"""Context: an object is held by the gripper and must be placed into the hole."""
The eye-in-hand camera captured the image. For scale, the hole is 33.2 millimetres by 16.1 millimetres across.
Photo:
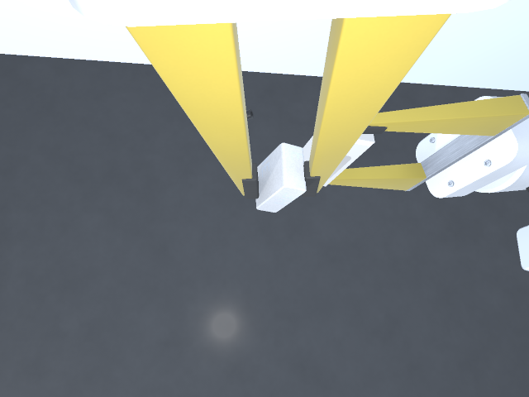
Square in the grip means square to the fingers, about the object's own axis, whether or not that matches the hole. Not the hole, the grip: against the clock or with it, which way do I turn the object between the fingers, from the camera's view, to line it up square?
against
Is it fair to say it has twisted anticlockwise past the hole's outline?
No
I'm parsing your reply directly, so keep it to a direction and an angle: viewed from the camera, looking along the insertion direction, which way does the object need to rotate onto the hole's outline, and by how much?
counterclockwise 8°
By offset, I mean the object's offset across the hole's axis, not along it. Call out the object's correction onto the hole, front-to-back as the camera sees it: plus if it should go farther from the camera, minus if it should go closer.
+52 mm
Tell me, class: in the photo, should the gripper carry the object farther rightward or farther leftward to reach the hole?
It should carry it farther rightward.
